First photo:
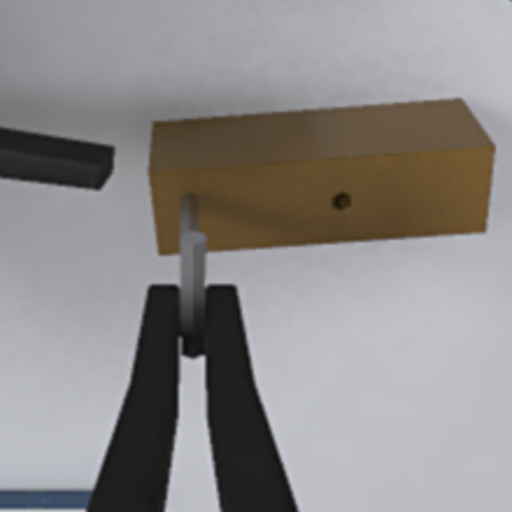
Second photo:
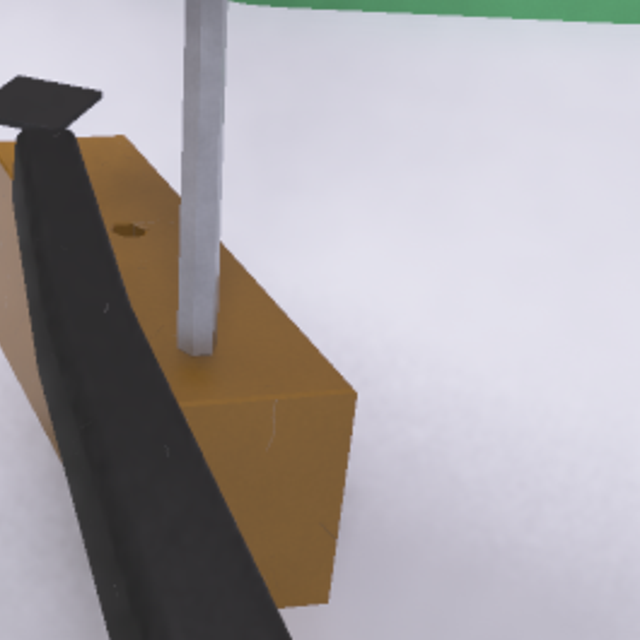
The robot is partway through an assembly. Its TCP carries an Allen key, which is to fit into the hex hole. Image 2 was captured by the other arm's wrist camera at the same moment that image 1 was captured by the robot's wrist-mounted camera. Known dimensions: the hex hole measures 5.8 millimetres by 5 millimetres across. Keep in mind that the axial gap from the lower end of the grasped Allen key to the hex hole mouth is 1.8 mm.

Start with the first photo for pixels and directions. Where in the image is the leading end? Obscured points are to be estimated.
[188, 200]
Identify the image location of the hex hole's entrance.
[342, 202]
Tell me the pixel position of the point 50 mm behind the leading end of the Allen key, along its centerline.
[191, 296]
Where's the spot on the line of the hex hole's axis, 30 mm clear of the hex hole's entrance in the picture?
[361, 261]
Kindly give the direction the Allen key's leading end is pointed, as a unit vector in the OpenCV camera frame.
[-0.02, -0.47, 0.88]
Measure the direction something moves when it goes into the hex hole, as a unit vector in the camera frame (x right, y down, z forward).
[0.00, -0.52, 0.85]
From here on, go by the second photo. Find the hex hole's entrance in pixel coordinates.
[128, 229]
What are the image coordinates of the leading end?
[197, 348]
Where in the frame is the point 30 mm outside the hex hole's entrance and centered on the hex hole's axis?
[143, 55]
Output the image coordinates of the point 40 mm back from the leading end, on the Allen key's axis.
[204, 74]
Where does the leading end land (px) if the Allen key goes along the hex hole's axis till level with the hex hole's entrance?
[195, 360]
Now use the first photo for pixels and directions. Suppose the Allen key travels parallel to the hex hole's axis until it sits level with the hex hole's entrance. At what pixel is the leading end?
[188, 197]
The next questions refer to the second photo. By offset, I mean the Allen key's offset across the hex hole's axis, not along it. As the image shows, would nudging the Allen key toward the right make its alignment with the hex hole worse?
Yes
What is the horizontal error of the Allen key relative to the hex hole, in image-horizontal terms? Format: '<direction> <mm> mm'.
right 11.5 mm
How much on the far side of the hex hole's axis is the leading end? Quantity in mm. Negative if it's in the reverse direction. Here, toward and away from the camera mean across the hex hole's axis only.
-40.6
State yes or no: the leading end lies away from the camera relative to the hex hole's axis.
no
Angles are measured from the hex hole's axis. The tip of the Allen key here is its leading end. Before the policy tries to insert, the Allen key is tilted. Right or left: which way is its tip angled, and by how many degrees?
Right, 3.6 degrees
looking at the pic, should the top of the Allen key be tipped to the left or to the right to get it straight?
right
